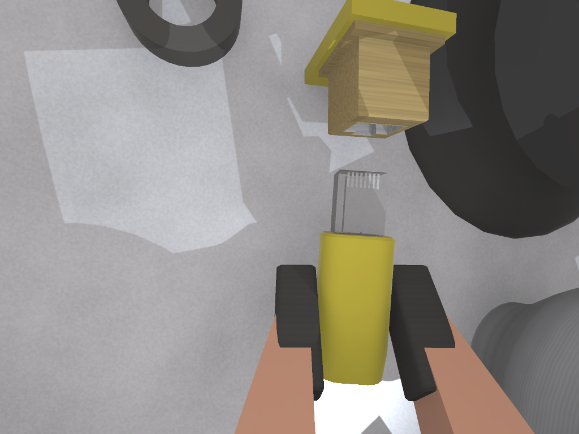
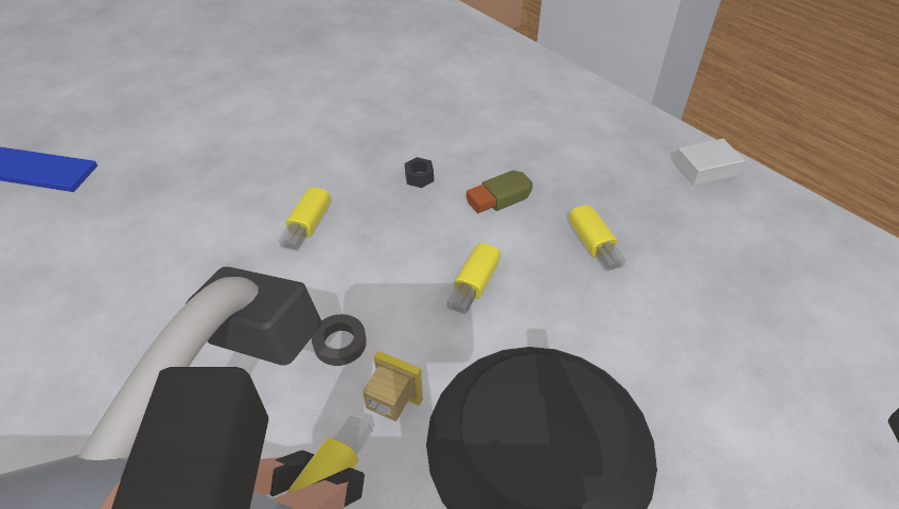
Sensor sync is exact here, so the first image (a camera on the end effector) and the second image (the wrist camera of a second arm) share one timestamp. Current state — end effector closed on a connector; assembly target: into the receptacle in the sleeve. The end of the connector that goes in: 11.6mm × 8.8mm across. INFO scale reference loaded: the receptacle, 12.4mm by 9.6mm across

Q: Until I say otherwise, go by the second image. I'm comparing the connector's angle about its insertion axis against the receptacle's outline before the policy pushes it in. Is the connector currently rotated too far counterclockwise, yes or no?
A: Yes.

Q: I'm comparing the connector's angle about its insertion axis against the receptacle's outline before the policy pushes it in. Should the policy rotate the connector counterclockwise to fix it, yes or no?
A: No.

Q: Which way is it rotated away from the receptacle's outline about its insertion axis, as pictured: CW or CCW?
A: CCW

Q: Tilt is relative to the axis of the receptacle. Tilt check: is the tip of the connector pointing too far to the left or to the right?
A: right

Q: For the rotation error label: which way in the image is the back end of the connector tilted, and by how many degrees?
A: Left, 4°

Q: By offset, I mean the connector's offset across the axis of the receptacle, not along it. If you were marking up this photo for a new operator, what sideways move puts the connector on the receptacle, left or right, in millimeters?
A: Right, 3.1 mm

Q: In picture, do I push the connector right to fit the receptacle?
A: Yes

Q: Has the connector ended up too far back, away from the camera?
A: Yes
